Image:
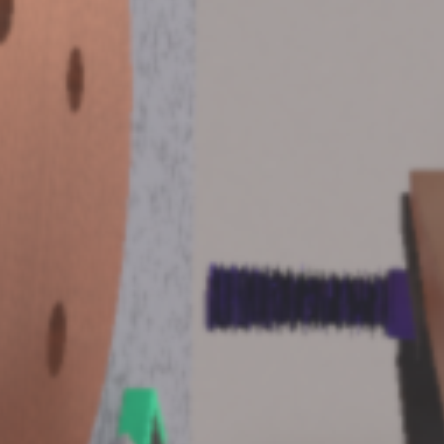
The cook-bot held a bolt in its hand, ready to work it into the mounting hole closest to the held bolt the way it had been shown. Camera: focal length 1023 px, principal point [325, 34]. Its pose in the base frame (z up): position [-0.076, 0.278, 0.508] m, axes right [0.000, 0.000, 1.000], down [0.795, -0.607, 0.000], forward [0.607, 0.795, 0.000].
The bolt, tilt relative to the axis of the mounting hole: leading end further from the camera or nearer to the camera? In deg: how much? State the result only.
Further, 1°
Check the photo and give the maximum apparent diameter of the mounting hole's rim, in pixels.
77 px
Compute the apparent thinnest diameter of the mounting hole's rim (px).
18 px
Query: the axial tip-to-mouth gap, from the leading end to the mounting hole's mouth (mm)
24.8 mm
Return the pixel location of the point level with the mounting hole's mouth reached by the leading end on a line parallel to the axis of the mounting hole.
[62, 297]
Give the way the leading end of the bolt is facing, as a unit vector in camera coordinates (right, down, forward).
[-1.00, -0.03, 0.02]
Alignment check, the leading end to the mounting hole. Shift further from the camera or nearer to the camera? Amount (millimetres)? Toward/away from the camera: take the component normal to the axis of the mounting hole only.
Hard to tell from this view: somewhere between 8.0 mm nearer and 2.0 mm further. I'd look again from closer, or from another side.
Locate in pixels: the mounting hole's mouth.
[56, 339]
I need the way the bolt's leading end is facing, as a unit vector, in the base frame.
[-0.01, 0.03, -1.00]
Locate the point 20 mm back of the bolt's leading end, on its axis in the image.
[326, 301]
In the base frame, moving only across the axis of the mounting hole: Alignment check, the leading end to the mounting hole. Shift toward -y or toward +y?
-y
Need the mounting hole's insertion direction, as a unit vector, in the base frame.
[0.00, 0.00, -1.00]
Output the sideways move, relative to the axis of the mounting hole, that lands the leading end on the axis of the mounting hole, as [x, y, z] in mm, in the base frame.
[2.5, -6.6, 0.0]
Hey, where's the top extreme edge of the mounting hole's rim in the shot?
[59, 301]
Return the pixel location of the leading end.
[209, 297]
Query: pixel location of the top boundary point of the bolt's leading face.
[211, 262]
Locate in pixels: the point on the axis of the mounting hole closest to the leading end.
[206, 339]
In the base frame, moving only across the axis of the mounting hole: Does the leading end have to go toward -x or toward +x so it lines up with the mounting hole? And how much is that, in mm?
+x, 2.5 mm
